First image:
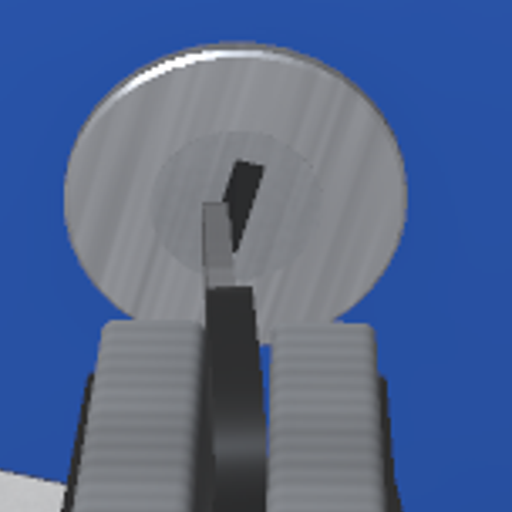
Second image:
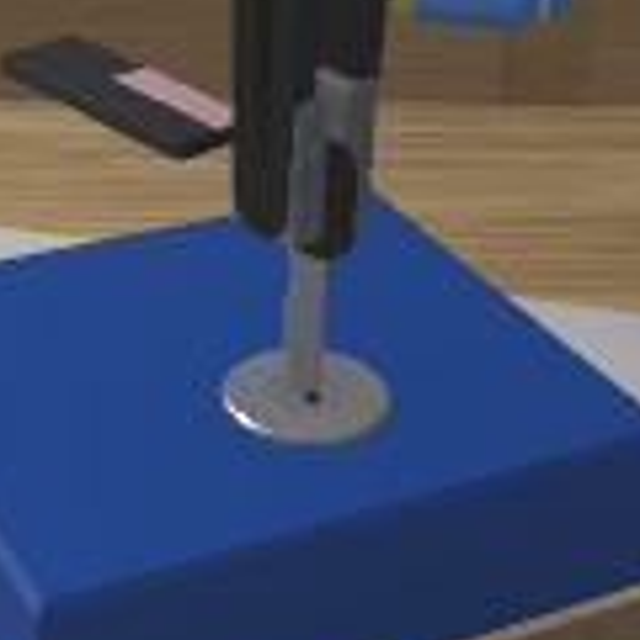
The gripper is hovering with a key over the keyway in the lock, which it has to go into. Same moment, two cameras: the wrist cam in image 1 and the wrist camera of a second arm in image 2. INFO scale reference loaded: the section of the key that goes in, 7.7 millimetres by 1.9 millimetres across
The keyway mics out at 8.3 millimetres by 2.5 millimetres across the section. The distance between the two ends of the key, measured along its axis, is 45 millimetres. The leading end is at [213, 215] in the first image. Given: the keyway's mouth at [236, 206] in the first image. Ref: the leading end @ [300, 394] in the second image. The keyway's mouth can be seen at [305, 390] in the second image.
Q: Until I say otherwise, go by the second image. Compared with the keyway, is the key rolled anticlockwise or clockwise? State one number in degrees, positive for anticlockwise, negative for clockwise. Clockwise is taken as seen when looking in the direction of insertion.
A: 16
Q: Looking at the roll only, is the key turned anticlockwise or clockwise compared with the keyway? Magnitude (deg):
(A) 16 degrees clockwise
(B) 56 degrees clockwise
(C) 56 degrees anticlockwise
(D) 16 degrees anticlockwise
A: D
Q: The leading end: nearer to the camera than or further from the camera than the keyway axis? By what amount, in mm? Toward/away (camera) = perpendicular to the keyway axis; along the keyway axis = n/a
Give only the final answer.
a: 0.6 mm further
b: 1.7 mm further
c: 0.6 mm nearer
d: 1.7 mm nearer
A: d
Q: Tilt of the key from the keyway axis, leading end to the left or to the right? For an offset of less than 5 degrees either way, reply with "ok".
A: ok
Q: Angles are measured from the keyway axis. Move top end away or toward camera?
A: toward
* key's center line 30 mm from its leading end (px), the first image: [230, 424]
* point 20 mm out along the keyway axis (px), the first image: [237, 357]
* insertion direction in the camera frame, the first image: [-0.04, -0.37, 0.93]
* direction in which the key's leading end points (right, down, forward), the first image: [-0.08, -0.29, 0.95]
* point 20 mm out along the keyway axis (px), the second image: [312, 284]
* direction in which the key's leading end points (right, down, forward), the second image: [-0.01, 0.91, 0.42]
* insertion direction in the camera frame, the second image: [-0.04, 0.86, 0.51]
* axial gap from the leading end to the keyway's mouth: 0.3 mm
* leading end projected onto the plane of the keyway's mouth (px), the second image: [300, 395]
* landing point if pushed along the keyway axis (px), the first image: [213, 213]
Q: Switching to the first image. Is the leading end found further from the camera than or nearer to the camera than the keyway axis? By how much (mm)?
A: further, 0.6 mm
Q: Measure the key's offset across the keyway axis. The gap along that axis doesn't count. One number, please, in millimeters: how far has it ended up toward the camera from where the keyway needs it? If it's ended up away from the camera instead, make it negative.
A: -0.6 mm
